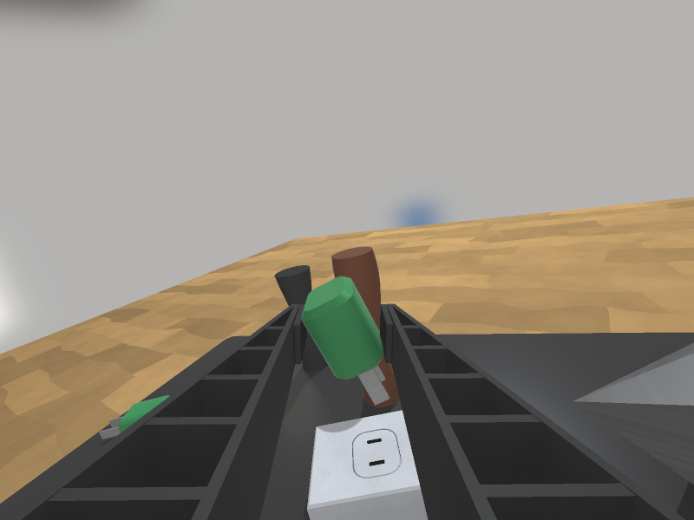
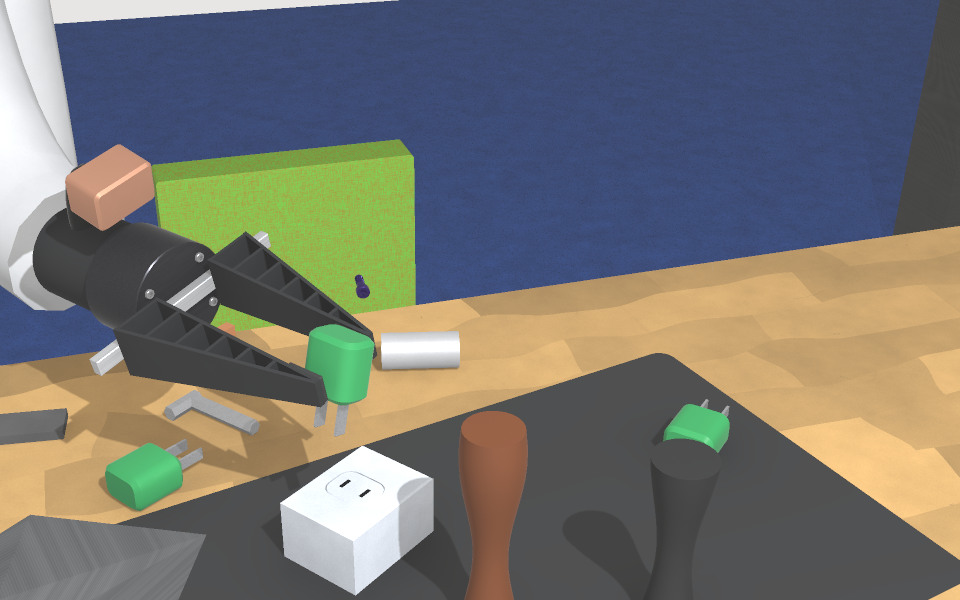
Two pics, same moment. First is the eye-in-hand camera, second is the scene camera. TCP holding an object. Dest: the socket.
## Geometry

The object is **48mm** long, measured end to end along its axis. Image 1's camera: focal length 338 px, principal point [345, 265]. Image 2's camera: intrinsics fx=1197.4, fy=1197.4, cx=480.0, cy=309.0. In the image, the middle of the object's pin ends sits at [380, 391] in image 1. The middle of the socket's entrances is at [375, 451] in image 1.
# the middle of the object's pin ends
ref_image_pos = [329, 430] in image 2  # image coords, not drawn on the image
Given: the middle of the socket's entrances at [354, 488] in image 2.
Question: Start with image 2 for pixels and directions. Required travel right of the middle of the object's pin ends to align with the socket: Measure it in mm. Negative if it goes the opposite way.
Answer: 11.0
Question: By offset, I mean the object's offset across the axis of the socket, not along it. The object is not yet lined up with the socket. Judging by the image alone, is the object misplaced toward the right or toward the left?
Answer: Toward the left
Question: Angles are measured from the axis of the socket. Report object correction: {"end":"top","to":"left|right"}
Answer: {"end":"top","to":"left"}
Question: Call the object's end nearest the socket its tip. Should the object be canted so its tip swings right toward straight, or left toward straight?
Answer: Right
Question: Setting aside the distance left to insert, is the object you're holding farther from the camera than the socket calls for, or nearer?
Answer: Nearer
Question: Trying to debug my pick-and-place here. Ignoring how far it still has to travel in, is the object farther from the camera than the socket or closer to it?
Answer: Closer
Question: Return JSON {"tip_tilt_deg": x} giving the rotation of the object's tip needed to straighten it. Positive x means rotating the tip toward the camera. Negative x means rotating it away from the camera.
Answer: {"tip_tilt_deg": -11}
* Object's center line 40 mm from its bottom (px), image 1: [335, 310]
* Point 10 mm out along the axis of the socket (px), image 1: [371, 433]
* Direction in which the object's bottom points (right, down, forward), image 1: [0.46, 0.86, 0.23]
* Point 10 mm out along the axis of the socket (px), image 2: [354, 471]
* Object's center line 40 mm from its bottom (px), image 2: [340, 350]
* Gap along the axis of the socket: 35.4 mm
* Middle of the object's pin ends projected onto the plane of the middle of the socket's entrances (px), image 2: [332, 491]
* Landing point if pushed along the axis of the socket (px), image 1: [395, 461]
